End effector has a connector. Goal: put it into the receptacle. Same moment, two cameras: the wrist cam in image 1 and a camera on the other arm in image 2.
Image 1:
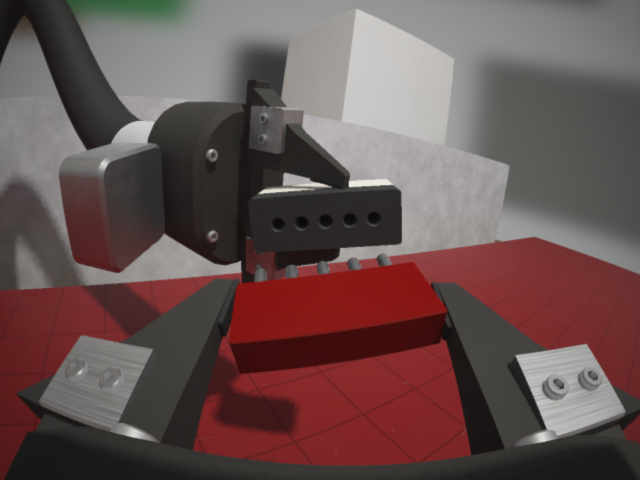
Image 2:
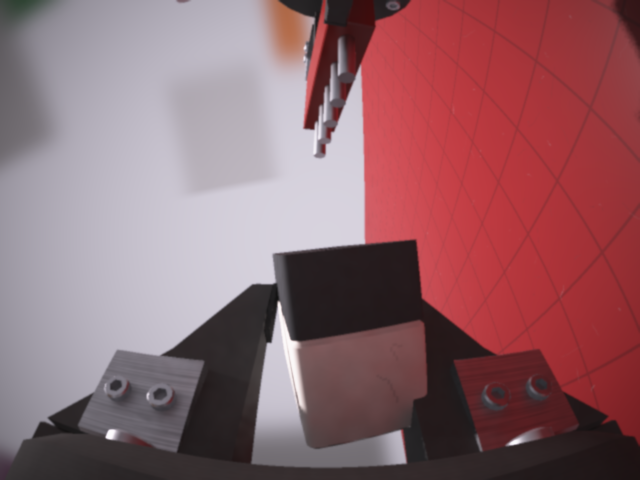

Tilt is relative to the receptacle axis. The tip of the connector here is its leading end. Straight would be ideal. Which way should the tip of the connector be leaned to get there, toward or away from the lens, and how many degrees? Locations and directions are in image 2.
Away from the lens, 11°
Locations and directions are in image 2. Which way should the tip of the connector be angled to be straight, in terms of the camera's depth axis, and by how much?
Away from the camera, 11°
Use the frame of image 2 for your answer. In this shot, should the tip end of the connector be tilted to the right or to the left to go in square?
It should be tilted to the right.
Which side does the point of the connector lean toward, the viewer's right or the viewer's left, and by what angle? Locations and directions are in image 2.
The viewer's left, 8°
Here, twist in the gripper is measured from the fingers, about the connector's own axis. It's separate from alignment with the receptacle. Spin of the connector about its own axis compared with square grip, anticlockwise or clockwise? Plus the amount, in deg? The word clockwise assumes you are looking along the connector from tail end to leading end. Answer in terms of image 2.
Anticlockwise, 3°
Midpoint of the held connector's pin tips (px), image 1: (322, 266)
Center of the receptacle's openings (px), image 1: (325, 221)
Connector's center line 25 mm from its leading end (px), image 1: (339, 331)
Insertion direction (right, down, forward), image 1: [0.03, -0.29, 0.96]
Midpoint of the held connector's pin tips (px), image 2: (330, 123)
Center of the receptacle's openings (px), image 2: (320, 248)
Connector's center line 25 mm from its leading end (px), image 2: (333, 44)
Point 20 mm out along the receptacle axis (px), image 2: (310, 153)
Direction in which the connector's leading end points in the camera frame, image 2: [-0.03, 0.97, -0.22]
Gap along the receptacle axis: 27 mm
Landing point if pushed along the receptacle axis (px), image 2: (345, 246)
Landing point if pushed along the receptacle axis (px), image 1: (326, 236)
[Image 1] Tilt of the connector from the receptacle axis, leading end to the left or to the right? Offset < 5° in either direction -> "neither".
Left
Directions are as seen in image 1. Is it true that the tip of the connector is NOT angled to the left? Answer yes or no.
no
